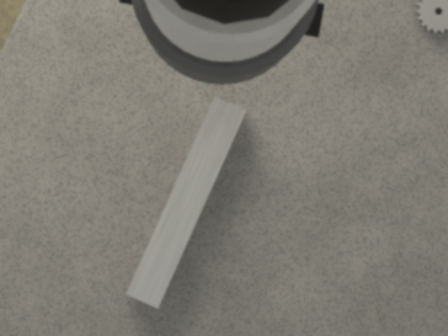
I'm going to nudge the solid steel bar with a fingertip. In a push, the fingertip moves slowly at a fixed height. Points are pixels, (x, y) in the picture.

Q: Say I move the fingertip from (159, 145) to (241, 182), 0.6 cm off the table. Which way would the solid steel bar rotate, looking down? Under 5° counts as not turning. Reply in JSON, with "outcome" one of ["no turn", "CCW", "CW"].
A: {"outcome": "CW"}
